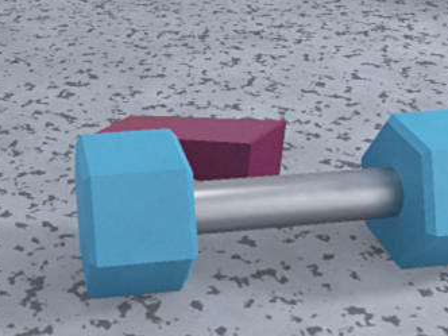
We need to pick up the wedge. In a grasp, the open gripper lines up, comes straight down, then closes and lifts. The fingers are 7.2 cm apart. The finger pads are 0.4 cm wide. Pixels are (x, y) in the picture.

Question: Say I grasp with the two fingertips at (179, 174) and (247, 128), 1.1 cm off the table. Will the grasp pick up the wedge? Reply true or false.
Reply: true
